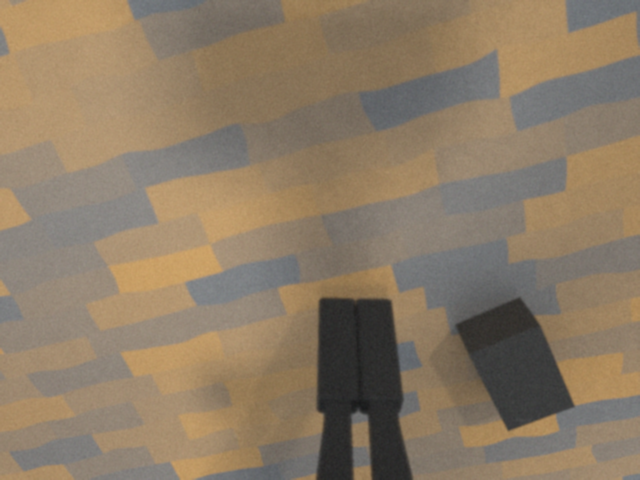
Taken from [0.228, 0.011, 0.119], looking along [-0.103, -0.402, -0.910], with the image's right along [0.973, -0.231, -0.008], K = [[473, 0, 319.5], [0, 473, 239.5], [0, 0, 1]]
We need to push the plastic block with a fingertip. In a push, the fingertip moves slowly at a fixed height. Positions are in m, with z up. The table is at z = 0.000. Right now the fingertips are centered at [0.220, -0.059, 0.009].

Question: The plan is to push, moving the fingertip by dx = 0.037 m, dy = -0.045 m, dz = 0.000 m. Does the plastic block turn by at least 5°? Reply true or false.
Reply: true

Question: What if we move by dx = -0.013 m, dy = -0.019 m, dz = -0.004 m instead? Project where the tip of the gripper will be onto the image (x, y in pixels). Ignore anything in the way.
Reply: [322, 360]

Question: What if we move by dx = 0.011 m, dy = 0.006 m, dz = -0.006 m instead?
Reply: [388, 270]
